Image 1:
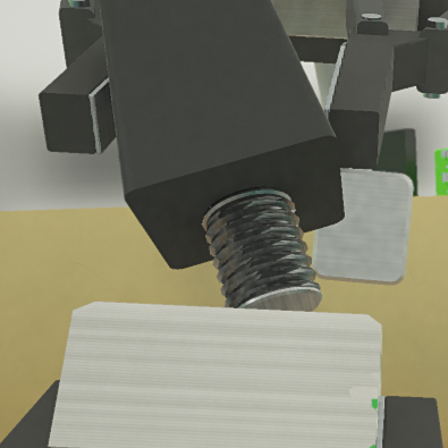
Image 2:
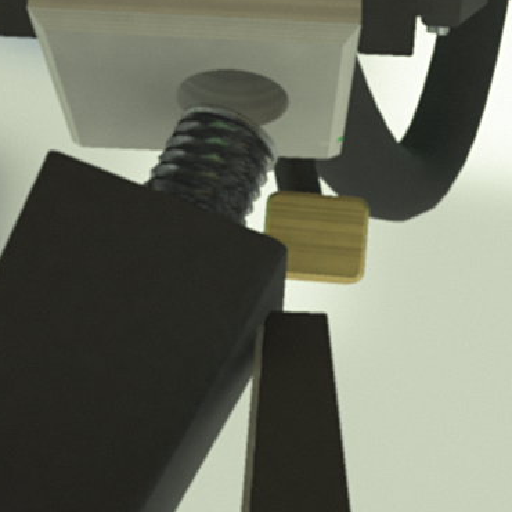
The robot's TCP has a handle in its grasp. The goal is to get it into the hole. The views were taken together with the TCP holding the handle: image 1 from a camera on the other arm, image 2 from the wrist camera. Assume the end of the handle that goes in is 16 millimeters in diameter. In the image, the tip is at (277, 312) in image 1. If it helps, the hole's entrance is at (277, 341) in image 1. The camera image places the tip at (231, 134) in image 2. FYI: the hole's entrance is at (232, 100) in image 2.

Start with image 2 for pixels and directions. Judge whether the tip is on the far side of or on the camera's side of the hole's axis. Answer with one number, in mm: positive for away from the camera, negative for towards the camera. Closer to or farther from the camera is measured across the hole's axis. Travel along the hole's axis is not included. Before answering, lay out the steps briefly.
Image 2: tip at (231, 134), hole at (232, 100)
Image 1: tip at (277, 312), hole at (277, 341)
Let g be the gap along the axis, d the offset away from image 2's camera, and s the offset to the right in image 2
s ≈ 0.2 mm
In image 2 it looks 5.0 mm out along the axis: 0.86 g + 0.51 d = 5.0
In image 1 it looks 4.7 mm out along the axis: 0.96 g + 0.26 d + 0.05 s = 4.7
Solving: g = 4.1 mm, d = 2.9 mm
So: 2.9
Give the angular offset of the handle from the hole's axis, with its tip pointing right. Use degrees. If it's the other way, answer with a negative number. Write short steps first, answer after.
Tip at (231, 134)
50 mm back along its center line: (68, 449)
If it were straight, that would be at (208, 480)
The difference has a component of 142.4 px left
At about 7.97 px/mm, that's 142.4 / 7.97 = 17.9 mm
Its tail end leans asin(17.9 / 50) = 21° that way, so its tip points right
So: 21
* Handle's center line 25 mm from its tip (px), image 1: (238, 180)
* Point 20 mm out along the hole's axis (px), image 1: (288, 229)
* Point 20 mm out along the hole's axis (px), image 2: (224, 224)
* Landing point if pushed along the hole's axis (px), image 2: (233, 110)
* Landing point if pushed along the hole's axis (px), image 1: (275, 336)
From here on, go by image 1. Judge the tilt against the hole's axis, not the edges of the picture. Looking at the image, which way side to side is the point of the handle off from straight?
Right
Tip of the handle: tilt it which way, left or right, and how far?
21° to the left
